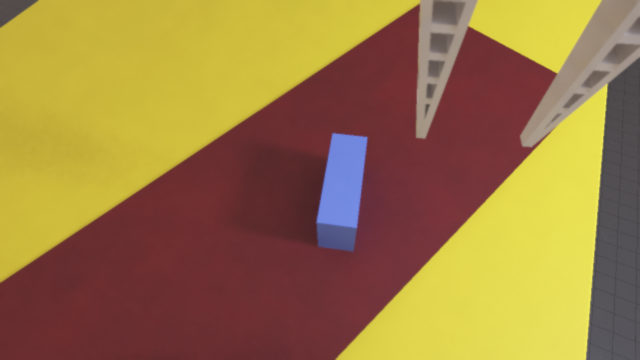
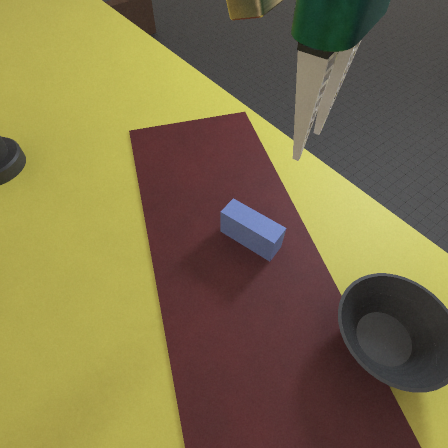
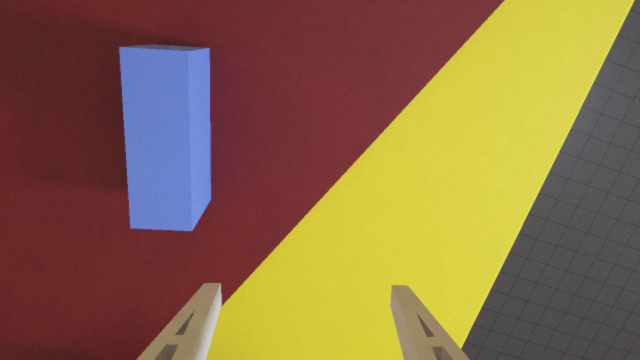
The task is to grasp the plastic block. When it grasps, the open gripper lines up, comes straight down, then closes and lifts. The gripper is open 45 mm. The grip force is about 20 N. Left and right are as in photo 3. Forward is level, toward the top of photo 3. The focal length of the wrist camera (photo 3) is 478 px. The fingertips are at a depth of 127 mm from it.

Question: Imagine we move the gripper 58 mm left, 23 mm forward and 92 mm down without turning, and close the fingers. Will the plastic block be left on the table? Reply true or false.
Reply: false

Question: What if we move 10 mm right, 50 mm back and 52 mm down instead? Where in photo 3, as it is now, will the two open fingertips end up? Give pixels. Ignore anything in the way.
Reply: (276, 335) and (388, 336)

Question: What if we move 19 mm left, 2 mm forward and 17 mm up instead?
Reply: (125, 327) and (322, 328)

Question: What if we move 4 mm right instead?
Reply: (238, 293) and (407, 295)
